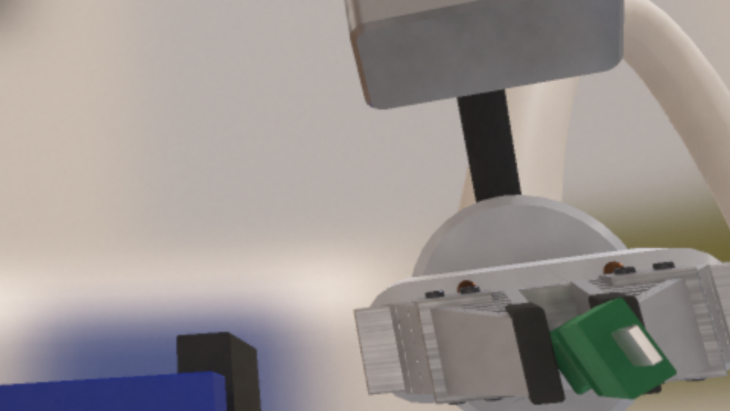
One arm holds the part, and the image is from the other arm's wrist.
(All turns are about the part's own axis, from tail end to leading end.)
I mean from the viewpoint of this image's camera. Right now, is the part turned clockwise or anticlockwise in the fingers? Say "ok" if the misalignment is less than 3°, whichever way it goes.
anticlockwise

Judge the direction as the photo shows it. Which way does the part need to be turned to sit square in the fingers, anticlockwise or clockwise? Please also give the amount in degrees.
23° clockwise

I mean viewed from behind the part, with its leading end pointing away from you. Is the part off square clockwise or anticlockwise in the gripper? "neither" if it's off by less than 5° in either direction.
clockwise

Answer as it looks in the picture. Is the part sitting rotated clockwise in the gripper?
no
